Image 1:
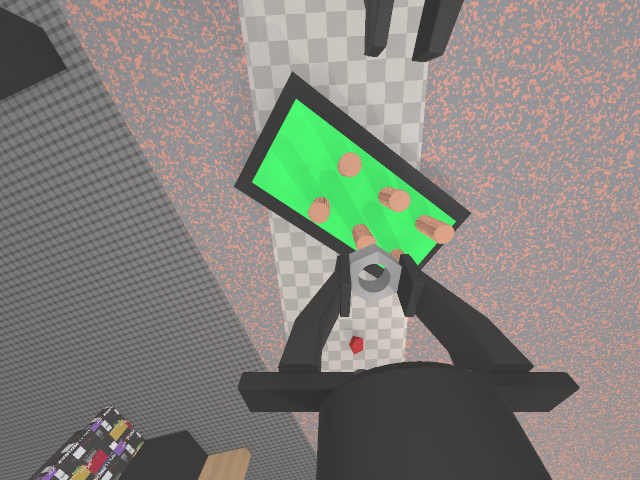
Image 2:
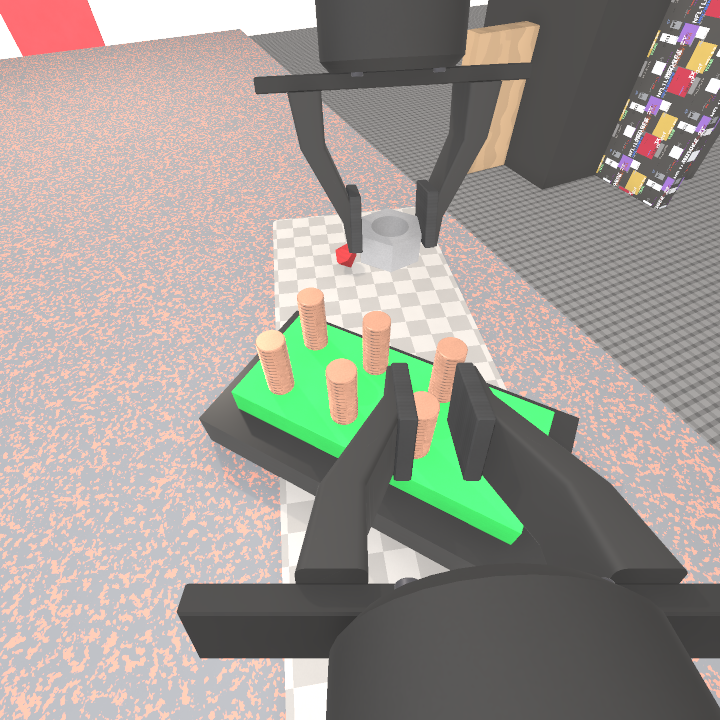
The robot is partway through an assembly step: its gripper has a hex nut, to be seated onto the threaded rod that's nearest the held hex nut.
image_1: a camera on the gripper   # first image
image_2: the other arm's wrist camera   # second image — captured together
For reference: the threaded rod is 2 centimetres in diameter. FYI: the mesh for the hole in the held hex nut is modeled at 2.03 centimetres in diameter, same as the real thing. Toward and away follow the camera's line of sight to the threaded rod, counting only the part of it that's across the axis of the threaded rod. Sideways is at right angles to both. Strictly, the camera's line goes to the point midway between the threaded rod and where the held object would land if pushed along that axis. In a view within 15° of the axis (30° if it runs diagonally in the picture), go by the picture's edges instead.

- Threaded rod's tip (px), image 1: (366, 244)
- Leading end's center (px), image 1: (370, 267)
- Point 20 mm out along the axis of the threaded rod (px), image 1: (369, 252)
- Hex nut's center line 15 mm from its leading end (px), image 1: (373, 277)
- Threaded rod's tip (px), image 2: (376, 320)
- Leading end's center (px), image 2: (388, 252)
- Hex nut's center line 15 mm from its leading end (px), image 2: (389, 229)
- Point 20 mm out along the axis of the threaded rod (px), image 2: (377, 297)
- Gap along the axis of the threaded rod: 54 mm
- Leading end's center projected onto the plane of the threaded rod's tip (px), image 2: (384, 319)
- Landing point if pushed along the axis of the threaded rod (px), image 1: (360, 244)
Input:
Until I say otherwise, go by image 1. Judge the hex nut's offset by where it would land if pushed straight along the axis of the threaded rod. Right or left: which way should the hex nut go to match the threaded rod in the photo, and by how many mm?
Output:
Right, 5 mm
